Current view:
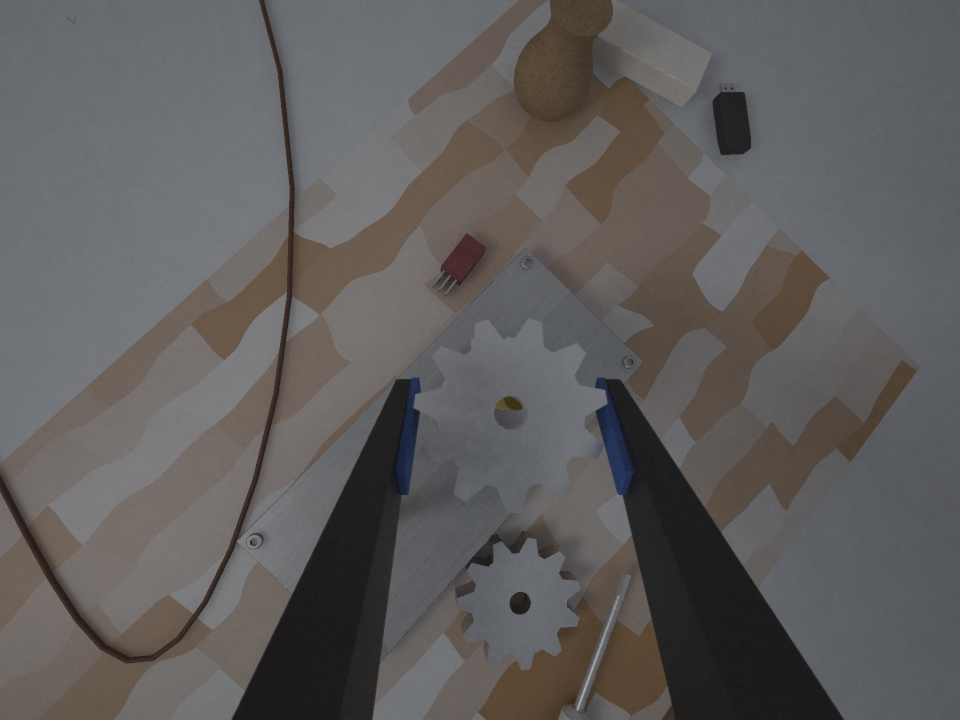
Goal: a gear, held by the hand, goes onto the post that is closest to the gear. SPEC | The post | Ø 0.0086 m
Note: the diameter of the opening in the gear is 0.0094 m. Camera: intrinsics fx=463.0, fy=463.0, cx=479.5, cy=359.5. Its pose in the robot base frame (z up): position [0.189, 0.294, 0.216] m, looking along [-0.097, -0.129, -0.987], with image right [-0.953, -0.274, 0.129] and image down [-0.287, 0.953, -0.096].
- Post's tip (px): (516, 397)
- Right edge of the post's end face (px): (529, 397)
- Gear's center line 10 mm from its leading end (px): (510, 412)
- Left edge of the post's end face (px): (503, 397)
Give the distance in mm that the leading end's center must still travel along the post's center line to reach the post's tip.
Can't tell exactly when looking along the axis: probably 8 to 24 mm. A look from the side would settle it.
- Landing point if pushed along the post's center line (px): (502, 411)
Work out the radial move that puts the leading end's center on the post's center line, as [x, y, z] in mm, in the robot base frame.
[-3.2, -5.8, 0.0]
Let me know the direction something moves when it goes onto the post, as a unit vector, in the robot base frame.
[0.00, 0.00, -1.00]
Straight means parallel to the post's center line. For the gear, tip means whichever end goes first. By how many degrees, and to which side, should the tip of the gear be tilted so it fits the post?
7.4° to the left
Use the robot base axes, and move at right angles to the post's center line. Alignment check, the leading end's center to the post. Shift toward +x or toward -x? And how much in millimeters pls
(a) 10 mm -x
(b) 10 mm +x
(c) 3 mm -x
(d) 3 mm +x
c
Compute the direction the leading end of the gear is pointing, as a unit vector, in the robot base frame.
[-0.13, -0.03, -0.99]
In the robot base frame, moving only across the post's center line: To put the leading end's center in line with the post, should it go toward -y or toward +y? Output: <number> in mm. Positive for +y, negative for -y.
-6
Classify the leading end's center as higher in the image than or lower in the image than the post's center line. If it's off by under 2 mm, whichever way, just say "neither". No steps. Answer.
Lower
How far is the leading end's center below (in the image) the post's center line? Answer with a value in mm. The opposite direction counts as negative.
5
